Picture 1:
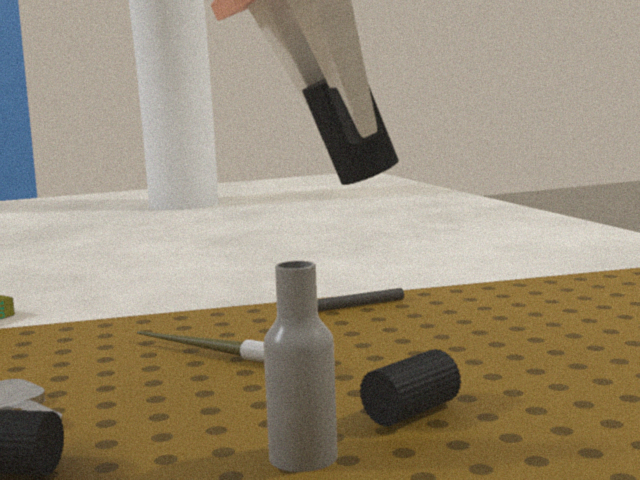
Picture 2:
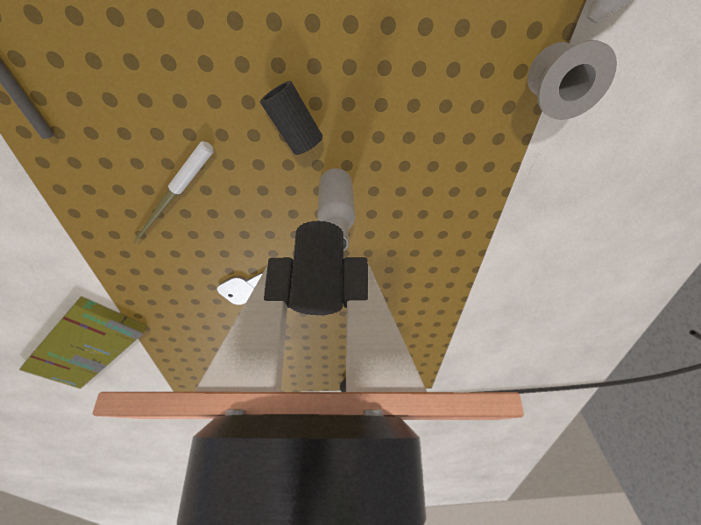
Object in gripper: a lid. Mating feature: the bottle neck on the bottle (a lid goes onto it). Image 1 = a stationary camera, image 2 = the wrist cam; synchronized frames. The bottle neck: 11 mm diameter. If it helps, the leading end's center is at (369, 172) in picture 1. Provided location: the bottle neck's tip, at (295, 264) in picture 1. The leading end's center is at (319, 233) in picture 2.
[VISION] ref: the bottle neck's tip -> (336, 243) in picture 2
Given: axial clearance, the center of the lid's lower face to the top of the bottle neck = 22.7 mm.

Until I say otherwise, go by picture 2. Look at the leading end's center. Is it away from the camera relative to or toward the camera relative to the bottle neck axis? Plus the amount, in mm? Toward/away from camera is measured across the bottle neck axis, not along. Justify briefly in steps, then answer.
Picture 2: leading end at (319, 233), bottle neck at (336, 243)
Picture 1: leading end at (369, 172), bottle neck at (295, 264)
Let g be the gap along the axis, d the offset away from picture 2's camera, and s the offset to the right in picture 2
s ≈ -6.9 mm
In picture 2 it looks -3.7 mm out along the axis: 0.63 g + 0.77 d + 0.03 s = -3.7
In picture 1 it looks 24.6 mm out along the axis: 0.98 g - 0.04 d - 0.21 s = 24.6
Solving: g = 22.7 mm, d = -23.1 mm
=> toward, 23.1 mm
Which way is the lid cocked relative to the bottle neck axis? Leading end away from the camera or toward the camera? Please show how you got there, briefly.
If it were straight, the lid would be seen about 38° from end-on
It's seen about 59° from end-on
Its tail end leans 59 - 38 = 21° away from the camera, so its leading end points toward the camera
=> toward
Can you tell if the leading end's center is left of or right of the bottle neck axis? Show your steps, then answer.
Leading end at (319, 233), bottle neck at (336, 243)
Gap along the axis ≈ 22.7 mm
Pushed straight on, it lands at (321, 199)
Its miss has a component of 15.9 px left
Scale that way ≈ 2.32 px/mm
Offset = 15.9 / 2.32 = 6.9 mm
=> left
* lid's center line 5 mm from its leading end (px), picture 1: (363, 155)
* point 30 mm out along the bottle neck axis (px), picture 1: (290, 152)
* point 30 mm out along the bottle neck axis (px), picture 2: (337, 292)
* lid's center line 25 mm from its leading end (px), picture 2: (316, 299)
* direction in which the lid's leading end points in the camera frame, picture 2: [0.00, -0.89, 0.45]
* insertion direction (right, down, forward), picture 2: [-0.04, -0.67, 0.74]
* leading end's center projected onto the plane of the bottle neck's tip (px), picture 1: (371, 253)
